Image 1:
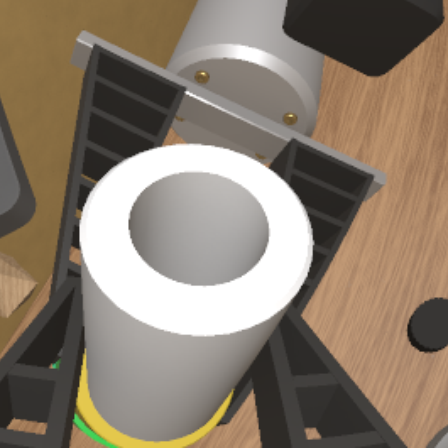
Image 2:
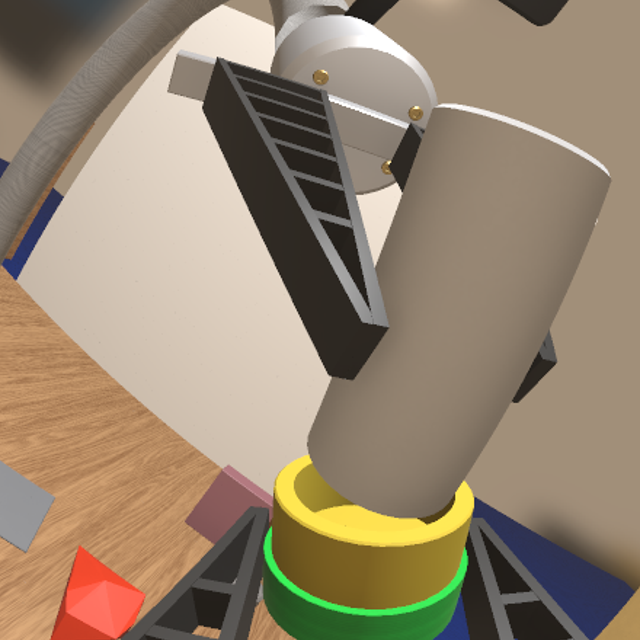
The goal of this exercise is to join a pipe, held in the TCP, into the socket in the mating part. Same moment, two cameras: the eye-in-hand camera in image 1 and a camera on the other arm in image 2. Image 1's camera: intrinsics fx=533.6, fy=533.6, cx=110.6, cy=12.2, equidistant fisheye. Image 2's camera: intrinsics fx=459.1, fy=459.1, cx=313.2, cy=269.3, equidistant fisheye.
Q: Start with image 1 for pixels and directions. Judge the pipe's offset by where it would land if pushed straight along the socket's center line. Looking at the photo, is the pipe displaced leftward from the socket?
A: Yes

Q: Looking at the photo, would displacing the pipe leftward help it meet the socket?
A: No

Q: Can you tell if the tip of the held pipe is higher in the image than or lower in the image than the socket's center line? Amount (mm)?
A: 0.5 mm lower

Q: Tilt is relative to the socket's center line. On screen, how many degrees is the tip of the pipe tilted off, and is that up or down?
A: 18°, down

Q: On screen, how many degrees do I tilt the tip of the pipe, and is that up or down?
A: 18°, up
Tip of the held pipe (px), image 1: (157, 378)
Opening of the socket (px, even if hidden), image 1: (156, 375)
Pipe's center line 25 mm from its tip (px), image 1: (170, 335)
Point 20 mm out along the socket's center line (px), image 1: (184, 374)
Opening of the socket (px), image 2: (375, 486)
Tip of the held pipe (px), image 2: (382, 460)
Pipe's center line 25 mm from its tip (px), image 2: (440, 345)
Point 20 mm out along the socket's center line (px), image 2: (386, 386)
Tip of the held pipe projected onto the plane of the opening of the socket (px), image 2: (379, 484)
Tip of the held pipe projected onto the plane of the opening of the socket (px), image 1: (151, 378)
